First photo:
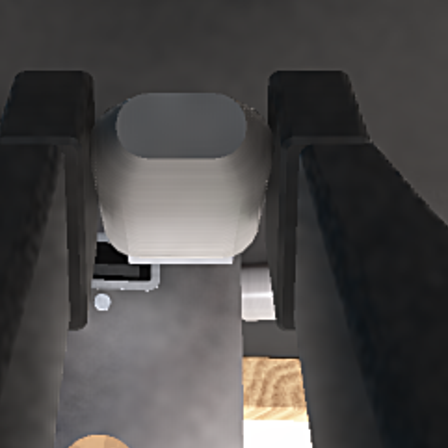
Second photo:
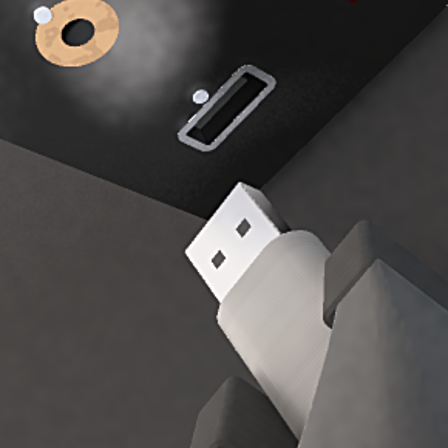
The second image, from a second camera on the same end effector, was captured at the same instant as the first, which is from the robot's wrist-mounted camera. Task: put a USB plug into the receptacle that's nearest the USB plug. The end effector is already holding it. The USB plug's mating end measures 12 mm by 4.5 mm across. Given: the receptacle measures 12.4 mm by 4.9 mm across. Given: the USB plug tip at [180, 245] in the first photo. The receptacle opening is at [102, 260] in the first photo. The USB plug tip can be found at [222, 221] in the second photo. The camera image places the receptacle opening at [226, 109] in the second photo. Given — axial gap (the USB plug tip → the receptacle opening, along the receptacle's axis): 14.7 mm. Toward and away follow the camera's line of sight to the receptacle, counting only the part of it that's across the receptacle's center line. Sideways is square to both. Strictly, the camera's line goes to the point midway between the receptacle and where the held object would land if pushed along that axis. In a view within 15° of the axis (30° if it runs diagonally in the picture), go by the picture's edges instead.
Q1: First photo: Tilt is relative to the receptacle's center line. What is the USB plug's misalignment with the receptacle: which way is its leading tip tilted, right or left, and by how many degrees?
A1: Right, 8 degrees
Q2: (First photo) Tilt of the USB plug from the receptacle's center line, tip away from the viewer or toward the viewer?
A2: away
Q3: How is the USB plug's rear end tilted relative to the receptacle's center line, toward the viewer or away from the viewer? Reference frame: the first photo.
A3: toward
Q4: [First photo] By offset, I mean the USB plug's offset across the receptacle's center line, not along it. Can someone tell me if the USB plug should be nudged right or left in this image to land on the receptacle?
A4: It should be nudged left.
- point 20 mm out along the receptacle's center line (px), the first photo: [122, 219]
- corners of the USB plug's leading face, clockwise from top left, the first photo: [129, 226], [232, 226], [232, 264], [128, 264]
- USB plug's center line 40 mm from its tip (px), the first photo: [181, 138]
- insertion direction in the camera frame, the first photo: [-0.13, 0.34, 0.93]
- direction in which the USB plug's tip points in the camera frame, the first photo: [0.04, 0.34, 0.94]
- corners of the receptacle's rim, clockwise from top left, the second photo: [245, 70], [269, 84], [208, 146], [184, 134]
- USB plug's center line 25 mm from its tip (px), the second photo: [319, 350]
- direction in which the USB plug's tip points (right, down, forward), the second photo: [-0.49, -0.65, 0.58]
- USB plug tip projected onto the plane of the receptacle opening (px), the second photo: [184, 143]
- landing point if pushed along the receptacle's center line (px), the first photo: [161, 273]
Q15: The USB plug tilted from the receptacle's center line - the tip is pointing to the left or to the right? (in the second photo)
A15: left
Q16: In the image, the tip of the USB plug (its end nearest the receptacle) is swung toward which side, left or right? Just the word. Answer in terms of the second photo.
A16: left
